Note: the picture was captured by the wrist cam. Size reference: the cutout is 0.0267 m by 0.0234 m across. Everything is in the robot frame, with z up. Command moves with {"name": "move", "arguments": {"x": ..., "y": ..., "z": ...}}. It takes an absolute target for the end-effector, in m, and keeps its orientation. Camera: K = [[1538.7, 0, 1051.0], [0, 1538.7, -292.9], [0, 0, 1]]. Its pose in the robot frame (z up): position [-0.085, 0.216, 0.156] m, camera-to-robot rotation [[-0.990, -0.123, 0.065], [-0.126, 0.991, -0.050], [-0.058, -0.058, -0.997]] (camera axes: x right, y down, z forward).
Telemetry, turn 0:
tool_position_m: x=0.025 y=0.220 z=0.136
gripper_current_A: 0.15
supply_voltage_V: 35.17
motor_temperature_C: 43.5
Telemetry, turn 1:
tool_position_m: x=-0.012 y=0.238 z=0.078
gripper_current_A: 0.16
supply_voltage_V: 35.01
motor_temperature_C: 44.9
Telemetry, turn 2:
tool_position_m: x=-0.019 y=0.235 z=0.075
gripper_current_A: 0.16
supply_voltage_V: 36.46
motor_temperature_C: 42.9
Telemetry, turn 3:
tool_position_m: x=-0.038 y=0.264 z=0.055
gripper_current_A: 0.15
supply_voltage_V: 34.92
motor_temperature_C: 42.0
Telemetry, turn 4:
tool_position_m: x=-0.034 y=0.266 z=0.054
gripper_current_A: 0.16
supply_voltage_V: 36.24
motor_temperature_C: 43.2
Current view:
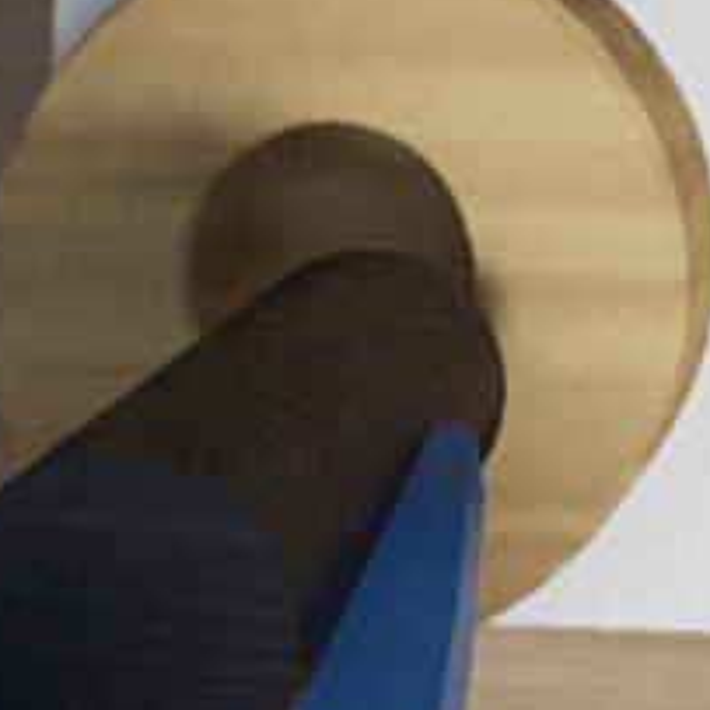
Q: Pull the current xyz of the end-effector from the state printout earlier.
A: x=-0.034 y=0.266 z=0.054
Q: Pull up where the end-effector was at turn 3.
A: x=-0.038 y=0.264 z=0.055
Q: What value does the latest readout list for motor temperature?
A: 43.2 C
